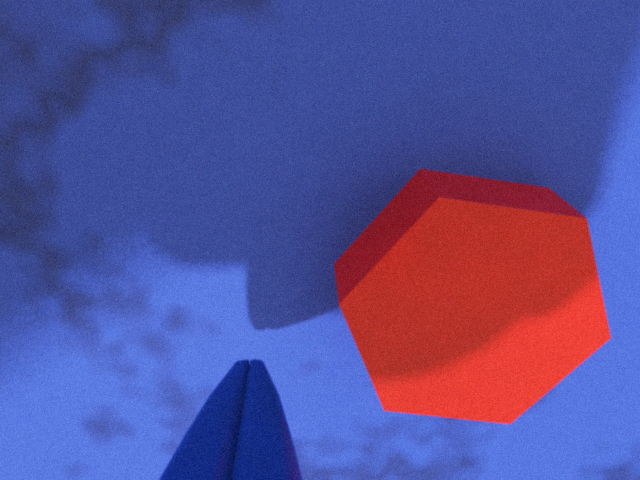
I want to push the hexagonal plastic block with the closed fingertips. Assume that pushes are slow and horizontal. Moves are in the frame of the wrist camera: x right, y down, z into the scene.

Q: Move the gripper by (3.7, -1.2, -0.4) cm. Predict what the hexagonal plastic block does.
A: It slides along with almost no turn.

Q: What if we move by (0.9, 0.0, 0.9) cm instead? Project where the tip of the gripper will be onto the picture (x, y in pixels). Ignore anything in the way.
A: (292, 359)

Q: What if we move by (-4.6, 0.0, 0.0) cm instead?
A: (54, 367)

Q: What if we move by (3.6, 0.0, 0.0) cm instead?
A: (405, 367)
